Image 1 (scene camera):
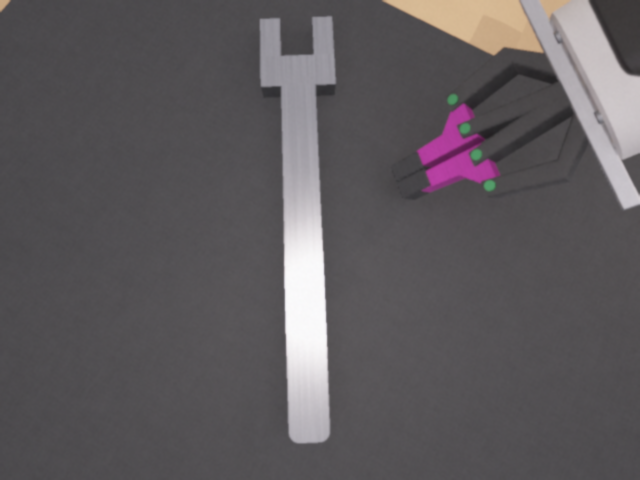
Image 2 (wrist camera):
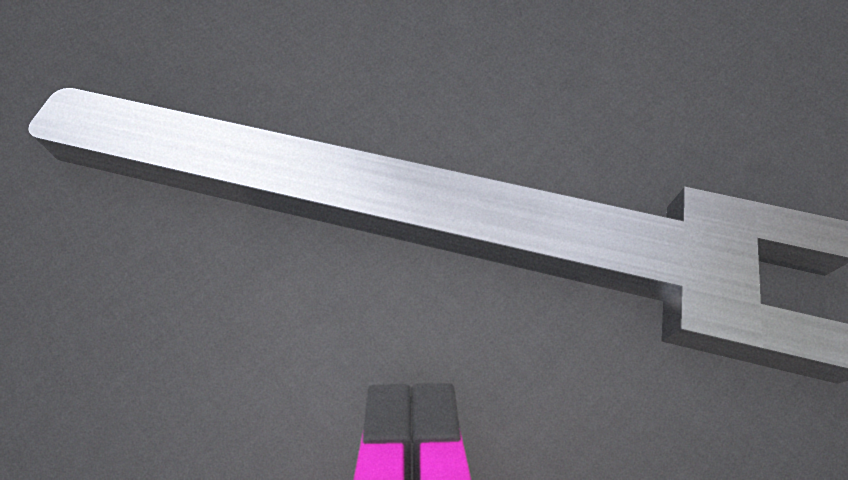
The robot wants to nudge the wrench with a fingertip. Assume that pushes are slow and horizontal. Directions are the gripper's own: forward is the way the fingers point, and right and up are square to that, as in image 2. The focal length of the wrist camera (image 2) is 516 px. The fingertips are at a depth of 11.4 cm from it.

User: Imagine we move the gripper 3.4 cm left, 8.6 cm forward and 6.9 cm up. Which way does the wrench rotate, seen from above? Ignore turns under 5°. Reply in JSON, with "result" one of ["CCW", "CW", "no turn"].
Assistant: {"result": "CW"}
